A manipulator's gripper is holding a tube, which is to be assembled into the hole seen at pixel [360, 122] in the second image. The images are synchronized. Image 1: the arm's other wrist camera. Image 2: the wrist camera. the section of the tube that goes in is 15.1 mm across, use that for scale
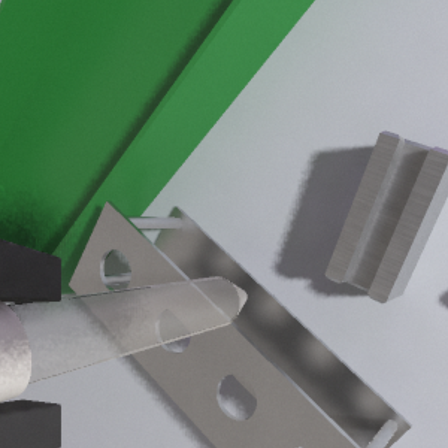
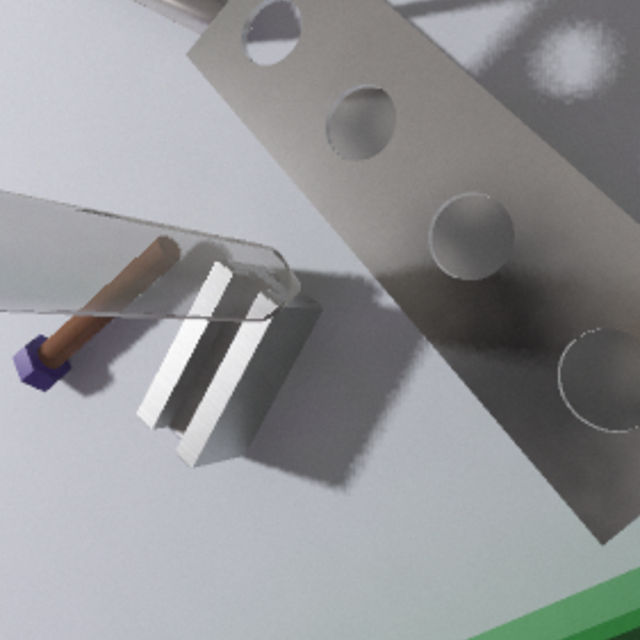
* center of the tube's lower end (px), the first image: (242, 296)
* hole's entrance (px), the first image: (236, 397)
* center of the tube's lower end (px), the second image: (293, 287)
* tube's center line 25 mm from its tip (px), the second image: (221, 278)
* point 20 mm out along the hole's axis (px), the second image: (314, 95)
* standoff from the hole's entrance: 5 mm
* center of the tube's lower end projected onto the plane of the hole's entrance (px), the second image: (305, 289)
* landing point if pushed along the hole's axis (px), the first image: (250, 294)
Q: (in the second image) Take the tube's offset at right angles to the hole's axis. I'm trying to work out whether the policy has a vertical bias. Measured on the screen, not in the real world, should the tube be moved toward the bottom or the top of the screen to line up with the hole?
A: Top
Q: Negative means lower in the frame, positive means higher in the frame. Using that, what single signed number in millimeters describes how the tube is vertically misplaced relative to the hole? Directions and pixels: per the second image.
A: -38 mm
